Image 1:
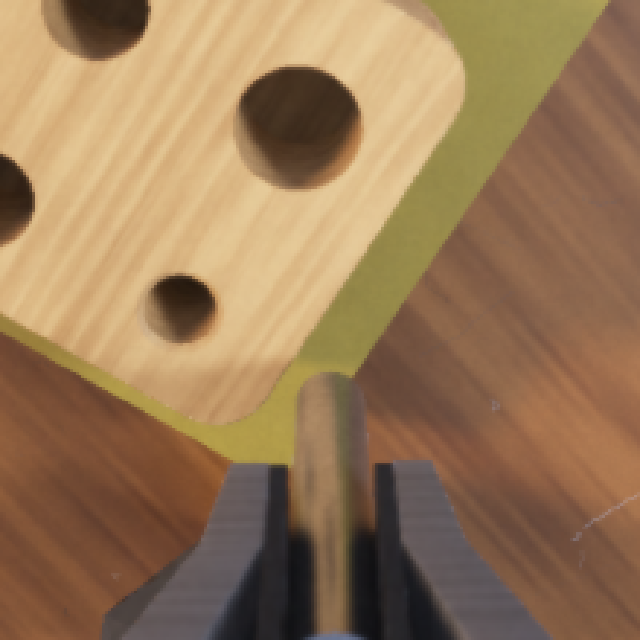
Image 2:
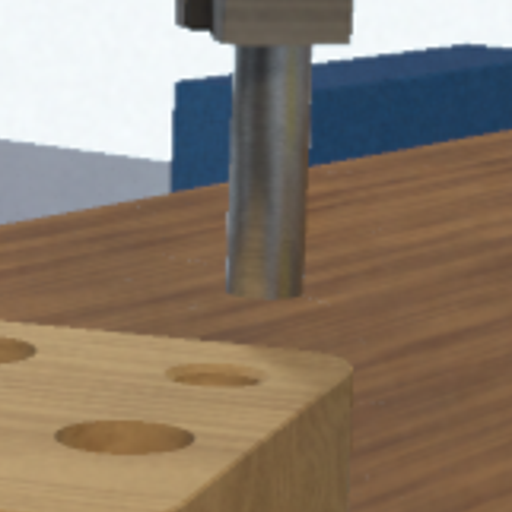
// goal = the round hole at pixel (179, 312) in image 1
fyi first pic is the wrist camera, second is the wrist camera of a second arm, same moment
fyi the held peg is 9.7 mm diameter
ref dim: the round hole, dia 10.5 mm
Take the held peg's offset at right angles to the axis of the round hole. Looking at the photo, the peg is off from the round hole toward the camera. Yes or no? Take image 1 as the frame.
No
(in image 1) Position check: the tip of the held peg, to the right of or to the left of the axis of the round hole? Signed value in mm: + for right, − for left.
22.3
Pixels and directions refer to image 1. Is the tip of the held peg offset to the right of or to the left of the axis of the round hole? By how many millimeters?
22.3 mm right
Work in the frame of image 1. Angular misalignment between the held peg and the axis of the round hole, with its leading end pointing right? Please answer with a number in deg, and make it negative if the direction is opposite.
0
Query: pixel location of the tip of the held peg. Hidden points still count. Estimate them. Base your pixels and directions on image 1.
[330, 403]
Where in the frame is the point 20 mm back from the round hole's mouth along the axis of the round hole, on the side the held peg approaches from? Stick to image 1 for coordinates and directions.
[162, 377]
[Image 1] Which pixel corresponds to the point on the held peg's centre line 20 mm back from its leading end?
[331, 481]
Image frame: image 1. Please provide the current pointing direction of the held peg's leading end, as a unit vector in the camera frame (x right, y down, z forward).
[-0.01, -0.23, 0.97]
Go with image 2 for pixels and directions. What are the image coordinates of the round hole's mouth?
[217, 375]
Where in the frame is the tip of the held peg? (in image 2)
[264, 291]
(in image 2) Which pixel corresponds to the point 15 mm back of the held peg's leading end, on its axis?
[268, 171]
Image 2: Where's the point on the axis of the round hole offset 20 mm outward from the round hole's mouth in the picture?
[223, 203]
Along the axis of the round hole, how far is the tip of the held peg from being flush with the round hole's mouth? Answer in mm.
5.3 mm
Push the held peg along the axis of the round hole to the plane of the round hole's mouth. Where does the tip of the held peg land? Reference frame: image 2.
[263, 334]
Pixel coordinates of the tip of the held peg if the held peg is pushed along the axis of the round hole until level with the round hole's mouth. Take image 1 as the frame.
[329, 386]
